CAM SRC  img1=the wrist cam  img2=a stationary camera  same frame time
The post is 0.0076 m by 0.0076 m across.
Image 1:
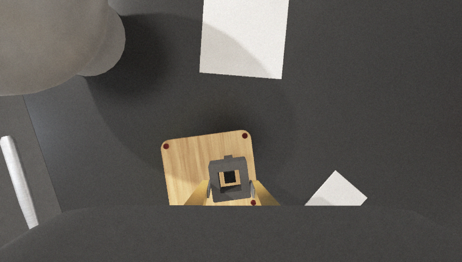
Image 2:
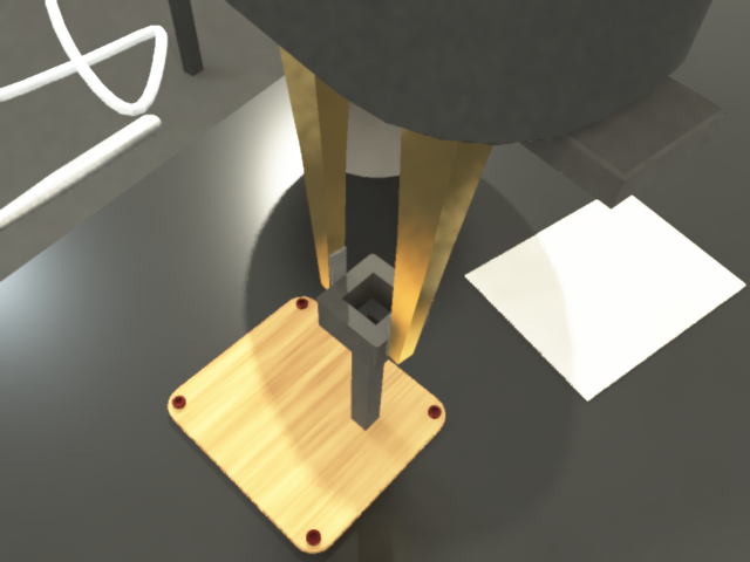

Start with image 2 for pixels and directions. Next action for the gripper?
It's lined up and straight, so guide it straight on.
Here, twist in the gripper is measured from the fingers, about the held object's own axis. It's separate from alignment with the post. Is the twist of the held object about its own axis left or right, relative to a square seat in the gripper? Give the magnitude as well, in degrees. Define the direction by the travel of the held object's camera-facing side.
8.2° right
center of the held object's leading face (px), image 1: (229, 175)
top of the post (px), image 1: (229, 177)
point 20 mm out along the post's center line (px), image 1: (230, 186)
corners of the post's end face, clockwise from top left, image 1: (223, 172), (234, 171), (236, 182), (224, 183)
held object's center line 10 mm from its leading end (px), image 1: (229, 180)
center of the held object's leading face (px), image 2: (373, 323)
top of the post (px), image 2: (369, 328)
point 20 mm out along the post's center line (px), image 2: (371, 289)
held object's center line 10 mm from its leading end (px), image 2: (374, 304)
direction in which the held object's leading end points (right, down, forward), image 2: [-0.04, 0.61, 0.79]
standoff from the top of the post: 1.3 mm
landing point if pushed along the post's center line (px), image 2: (372, 325)
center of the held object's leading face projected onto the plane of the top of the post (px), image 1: (229, 175)
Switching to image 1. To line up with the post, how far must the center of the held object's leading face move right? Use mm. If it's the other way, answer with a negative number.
0.2
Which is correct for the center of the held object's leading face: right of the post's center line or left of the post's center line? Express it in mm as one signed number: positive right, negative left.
-0.2
